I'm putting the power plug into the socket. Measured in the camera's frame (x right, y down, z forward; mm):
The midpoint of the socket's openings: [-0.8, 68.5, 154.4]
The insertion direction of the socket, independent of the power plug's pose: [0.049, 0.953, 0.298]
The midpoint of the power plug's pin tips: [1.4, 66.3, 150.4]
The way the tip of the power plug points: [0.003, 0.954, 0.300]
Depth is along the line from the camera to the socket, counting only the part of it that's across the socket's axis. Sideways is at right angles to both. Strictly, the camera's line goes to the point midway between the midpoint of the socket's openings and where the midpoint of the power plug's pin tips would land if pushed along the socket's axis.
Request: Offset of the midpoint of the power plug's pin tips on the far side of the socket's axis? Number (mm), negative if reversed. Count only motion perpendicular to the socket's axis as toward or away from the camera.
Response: -3.2

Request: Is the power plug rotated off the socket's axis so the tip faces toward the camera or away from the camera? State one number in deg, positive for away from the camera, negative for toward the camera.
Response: 0

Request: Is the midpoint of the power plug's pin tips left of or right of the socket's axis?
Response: Right

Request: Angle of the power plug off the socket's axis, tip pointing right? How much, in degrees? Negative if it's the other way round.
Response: -3
